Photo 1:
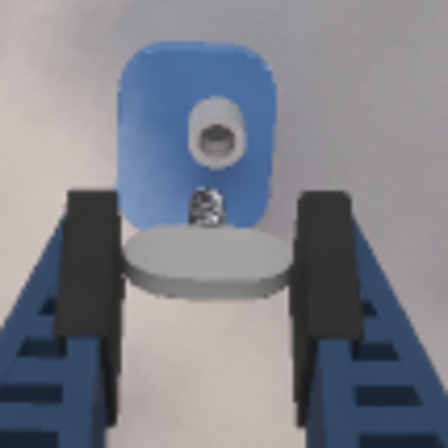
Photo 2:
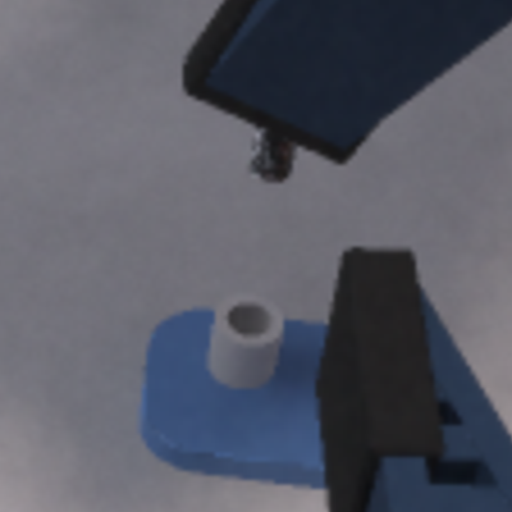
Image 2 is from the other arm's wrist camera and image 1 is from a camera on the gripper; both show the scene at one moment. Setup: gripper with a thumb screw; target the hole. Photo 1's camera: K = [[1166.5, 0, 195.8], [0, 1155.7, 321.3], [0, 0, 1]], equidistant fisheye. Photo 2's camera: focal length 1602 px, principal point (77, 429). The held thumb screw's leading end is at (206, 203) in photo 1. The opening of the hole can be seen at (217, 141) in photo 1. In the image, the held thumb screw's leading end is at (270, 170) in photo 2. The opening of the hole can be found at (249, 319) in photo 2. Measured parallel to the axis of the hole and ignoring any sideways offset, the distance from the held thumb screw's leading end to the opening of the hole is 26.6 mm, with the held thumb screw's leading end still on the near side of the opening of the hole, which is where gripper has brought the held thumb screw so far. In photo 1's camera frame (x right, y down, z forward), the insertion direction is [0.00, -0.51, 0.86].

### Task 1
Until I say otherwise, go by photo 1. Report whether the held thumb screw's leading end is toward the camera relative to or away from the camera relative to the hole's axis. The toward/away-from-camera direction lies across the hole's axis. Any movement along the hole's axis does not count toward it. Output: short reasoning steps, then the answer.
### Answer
Photo 1: tip at (206, 203), hole at (217, 141)
Photo 2: tip at (270, 170), hole at (249, 319)
Let g be the gap along the axis, d the offset away from photo 1's camera, and s the offset to the right in photo 1
s ≈ -1.7 mm
In photo 1 it looks 8.4 mm out along the axis: 0.37 g + 0.93 d + 0.01 s = 8.4
In photo 2 it looks 17.4 mm out along the axis: 0.7 g + 0.12 d + 0.7 s = 17.4
Solving: g = 26.8 mm, d = -1.6 mm
So: toward
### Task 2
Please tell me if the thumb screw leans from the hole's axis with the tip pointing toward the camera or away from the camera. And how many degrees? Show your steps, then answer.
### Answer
If it were straight, the thumb screw would be seen about 25° from end-on
It's seen about 24° from end-on
Its rear end leans 25 - 24 = 1° toward the camera, so its tip points away from the camera
So: away, 1 deg
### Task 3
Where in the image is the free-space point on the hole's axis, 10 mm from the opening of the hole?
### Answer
(217, 166)
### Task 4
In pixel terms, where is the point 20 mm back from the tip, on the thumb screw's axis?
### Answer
(207, 271)
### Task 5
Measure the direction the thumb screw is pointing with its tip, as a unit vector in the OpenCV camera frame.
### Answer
[0.00, -0.51, 0.86]
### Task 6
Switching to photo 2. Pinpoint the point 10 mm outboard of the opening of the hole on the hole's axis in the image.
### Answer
(261, 264)
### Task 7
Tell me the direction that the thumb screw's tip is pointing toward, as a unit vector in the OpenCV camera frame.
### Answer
[-0.06, 0.64, 0.76]
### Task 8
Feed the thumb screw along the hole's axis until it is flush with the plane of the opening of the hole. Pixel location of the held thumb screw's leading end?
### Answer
(239, 328)
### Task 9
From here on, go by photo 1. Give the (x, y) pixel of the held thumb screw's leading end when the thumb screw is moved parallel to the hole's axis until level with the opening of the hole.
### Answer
(206, 133)
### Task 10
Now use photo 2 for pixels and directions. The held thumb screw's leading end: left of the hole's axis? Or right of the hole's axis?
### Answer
left
